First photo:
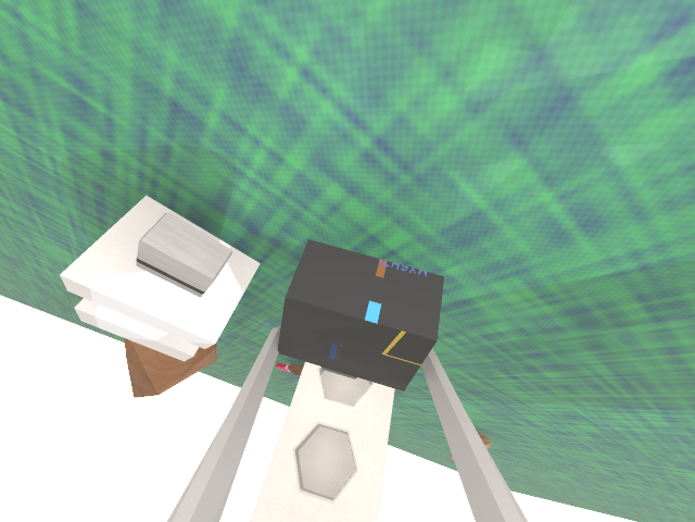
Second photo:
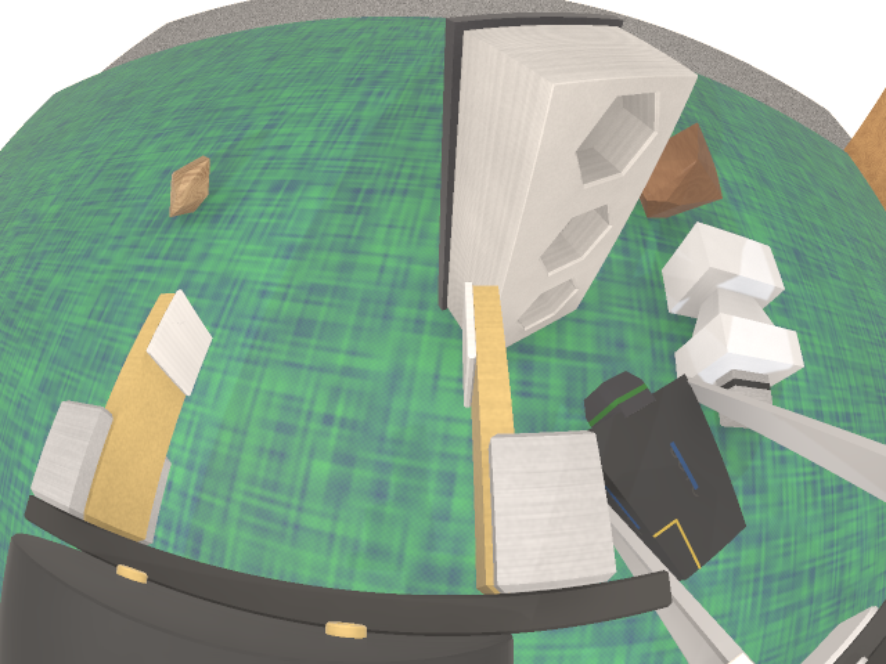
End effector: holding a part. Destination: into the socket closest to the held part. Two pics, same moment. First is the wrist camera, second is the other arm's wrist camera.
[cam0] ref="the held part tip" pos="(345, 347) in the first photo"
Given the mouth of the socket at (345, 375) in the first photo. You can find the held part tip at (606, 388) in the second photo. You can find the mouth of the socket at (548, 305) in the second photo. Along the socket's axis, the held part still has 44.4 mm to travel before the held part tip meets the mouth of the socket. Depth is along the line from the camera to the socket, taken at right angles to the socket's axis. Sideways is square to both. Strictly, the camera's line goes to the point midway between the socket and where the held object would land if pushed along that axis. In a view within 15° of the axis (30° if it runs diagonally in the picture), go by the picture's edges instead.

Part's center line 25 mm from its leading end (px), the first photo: (349, 337)
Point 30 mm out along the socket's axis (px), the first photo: (344, 360)
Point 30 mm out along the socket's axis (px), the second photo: (588, 359)
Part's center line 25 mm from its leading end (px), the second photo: (638, 437)
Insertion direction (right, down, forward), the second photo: [-0.49, -0.78, 0.39]
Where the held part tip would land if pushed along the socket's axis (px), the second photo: (547, 307)
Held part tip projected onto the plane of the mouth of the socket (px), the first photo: (345, 372)

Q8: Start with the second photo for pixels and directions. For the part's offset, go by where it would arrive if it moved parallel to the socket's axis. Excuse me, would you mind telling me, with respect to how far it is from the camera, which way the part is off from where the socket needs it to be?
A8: Too far from the camera

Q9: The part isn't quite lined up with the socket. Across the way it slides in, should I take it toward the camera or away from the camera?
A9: toward

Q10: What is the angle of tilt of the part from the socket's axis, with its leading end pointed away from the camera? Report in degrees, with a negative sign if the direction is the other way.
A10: 10.8

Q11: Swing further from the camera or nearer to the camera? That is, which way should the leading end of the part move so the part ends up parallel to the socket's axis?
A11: Nearer

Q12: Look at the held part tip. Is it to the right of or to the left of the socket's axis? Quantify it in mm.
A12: 0.9 mm left

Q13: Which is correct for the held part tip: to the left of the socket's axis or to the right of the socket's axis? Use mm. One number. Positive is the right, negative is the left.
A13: -0.9

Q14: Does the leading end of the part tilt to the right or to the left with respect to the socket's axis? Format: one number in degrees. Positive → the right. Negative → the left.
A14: 1.1
